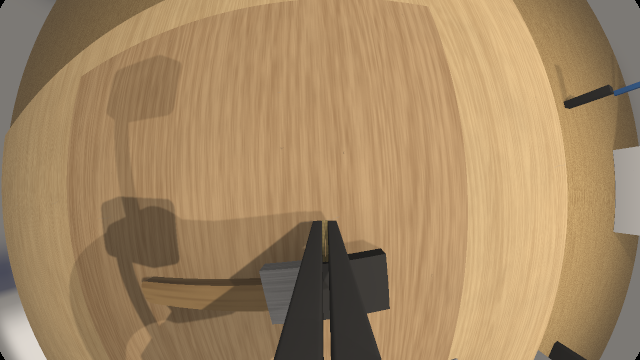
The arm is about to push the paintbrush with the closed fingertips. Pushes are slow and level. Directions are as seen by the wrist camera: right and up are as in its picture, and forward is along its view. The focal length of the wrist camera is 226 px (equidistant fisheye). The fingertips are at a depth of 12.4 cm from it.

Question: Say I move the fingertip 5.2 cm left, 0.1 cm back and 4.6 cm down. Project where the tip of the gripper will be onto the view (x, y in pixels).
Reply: (241, 292)

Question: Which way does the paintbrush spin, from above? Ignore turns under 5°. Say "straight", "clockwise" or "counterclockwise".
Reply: straight
